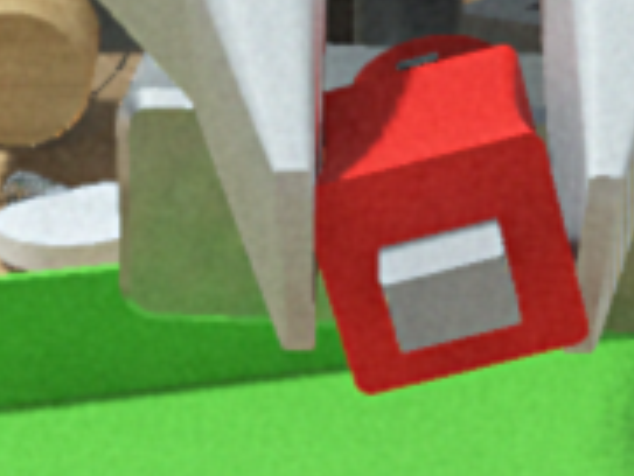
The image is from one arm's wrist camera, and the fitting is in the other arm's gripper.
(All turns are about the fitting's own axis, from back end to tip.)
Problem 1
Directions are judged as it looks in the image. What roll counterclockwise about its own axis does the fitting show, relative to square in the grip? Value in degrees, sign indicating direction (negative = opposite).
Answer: 16

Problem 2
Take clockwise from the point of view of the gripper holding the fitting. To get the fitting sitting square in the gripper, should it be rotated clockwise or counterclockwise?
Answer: counterclockwise

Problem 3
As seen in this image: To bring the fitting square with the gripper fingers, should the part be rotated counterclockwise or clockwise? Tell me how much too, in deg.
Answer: clockwise, 16°
